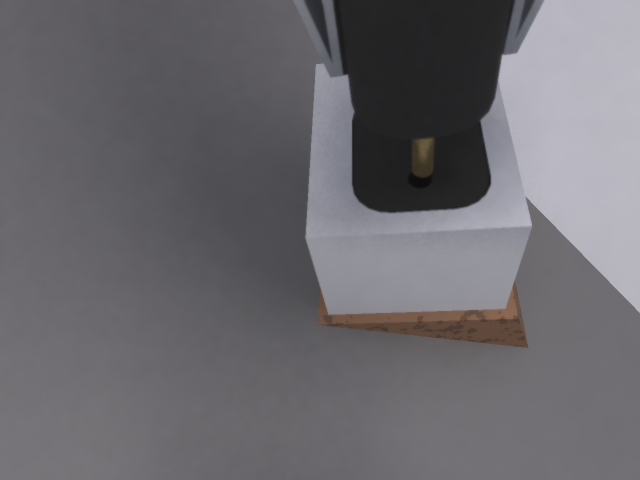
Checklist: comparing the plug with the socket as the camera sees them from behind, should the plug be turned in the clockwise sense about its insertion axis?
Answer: Yes

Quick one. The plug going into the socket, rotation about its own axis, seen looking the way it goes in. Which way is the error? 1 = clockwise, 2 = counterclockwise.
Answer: 2
